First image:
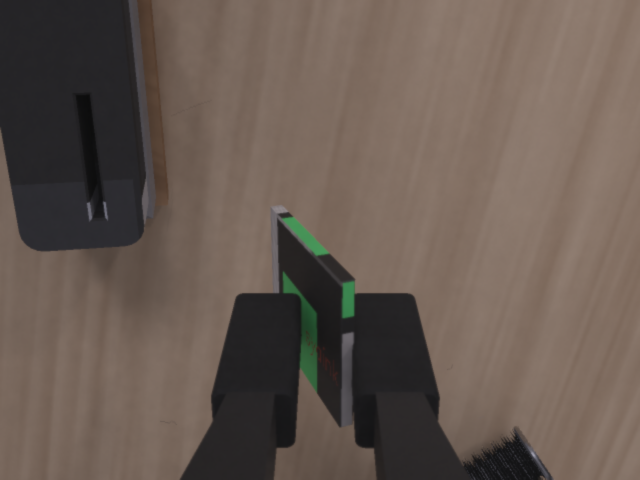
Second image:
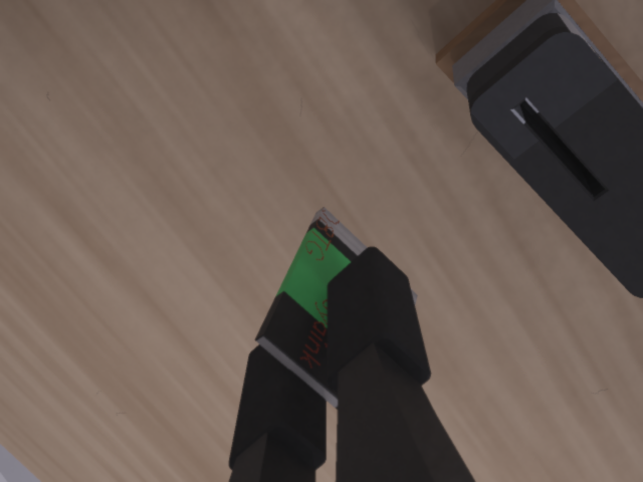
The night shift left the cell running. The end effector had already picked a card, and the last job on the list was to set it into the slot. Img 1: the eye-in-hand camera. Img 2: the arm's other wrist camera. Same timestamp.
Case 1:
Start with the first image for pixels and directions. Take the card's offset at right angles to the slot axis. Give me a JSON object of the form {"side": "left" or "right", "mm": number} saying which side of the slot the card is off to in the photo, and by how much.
{"side": "right", "mm": 34.8}
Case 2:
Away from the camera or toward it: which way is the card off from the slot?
away
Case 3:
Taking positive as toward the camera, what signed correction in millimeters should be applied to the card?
+12.0 mm
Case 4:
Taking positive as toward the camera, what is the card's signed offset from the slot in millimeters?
-12.0 mm
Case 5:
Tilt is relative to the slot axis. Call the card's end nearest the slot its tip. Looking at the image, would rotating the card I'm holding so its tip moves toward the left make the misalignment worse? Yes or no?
Yes
